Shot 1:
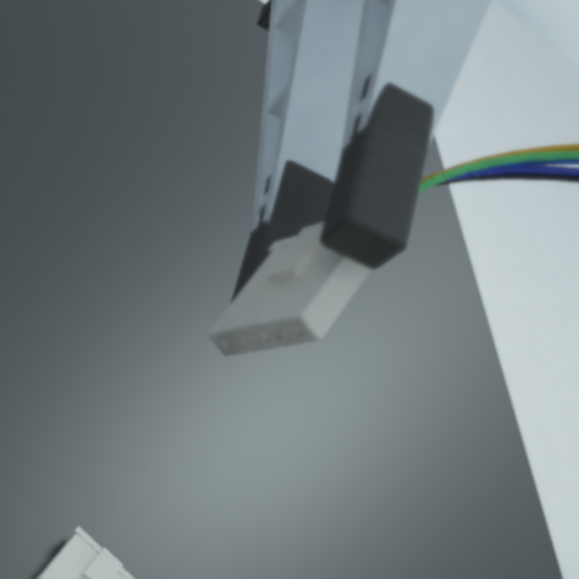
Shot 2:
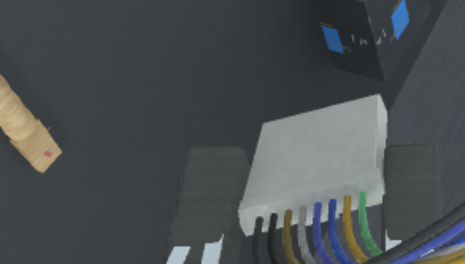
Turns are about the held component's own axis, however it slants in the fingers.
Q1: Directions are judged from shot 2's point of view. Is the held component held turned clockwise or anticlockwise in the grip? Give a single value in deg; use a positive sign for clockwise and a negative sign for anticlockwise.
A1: -16

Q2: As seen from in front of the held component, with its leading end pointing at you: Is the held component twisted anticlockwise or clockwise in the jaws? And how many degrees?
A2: 16° clockwise

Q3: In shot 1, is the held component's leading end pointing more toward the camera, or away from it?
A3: Toward

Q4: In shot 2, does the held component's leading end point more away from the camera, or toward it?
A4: Away

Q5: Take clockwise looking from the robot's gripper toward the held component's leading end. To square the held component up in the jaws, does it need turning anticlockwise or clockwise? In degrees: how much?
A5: 16° clockwise
